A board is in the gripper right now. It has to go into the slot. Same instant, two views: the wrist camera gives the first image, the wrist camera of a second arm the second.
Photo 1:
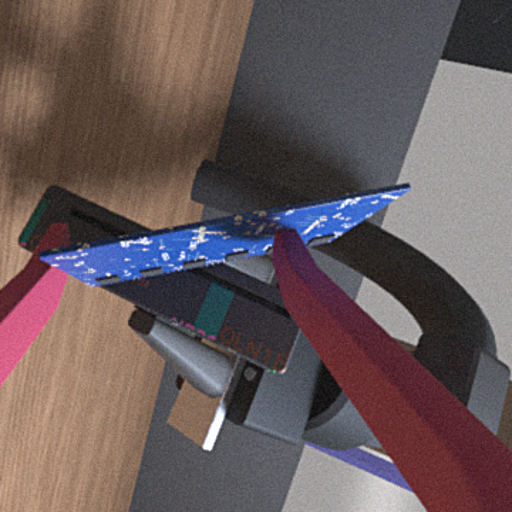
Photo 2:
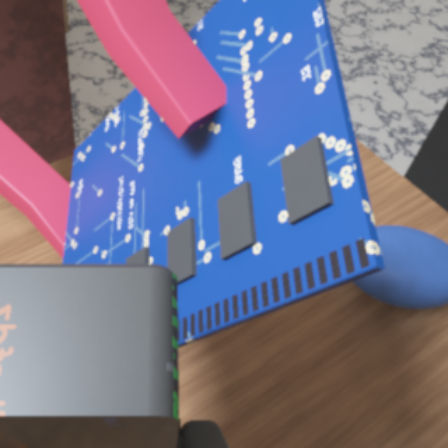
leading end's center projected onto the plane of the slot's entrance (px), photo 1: x=211, y=262
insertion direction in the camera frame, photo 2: [0.00, 0.86, -0.52]
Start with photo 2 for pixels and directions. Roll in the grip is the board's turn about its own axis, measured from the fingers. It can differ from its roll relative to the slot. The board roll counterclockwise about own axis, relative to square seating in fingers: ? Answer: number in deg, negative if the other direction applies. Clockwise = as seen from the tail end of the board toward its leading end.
10.2
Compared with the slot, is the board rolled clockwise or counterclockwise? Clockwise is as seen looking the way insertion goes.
counterclockwise
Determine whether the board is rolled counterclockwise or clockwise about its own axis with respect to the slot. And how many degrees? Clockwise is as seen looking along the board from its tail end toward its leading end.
35.8 degrees counterclockwise
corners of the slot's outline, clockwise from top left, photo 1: x=76, y=209, x=287, y=309, x=284, y=315, x=73, y=214
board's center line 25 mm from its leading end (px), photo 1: x=215, y=250
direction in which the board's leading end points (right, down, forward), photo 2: [0.00, 0.86, -0.51]
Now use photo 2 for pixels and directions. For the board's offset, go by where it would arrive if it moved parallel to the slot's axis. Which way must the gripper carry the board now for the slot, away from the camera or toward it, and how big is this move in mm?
Away from the camera, 12 mm.
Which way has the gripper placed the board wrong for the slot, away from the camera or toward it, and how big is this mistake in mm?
Toward the camera, 12 mm.
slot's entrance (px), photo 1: x=176, y=260
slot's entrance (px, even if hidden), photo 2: x=138, y=371
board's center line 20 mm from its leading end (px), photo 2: x=163, y=245
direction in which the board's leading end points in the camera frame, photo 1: [0.02, 0.32, 0.95]
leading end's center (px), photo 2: x=162, y=352
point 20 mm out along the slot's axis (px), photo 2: x=141, y=271
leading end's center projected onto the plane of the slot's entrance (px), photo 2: x=162, y=353
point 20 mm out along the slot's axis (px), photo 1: x=175, y=250
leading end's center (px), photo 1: x=211, y=262
